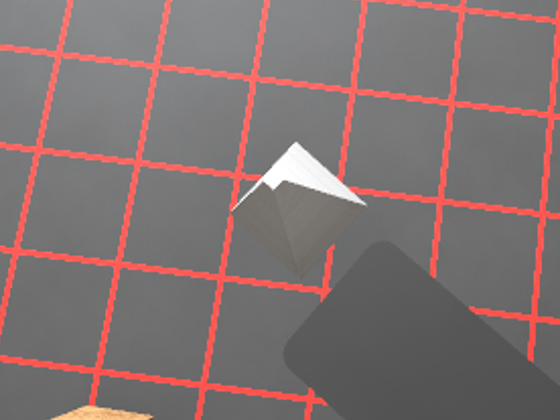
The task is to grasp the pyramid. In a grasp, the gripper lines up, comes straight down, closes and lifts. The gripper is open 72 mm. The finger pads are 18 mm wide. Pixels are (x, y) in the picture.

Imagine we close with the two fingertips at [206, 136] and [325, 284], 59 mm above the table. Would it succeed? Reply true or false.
true
